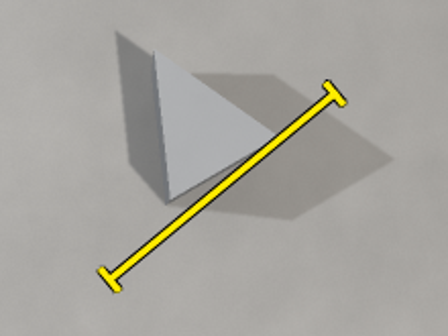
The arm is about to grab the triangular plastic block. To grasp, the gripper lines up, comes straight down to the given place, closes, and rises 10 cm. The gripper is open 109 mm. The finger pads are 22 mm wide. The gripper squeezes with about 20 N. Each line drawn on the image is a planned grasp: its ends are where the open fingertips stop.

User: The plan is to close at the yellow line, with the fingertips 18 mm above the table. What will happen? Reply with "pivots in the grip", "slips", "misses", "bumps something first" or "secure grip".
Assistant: secure grip
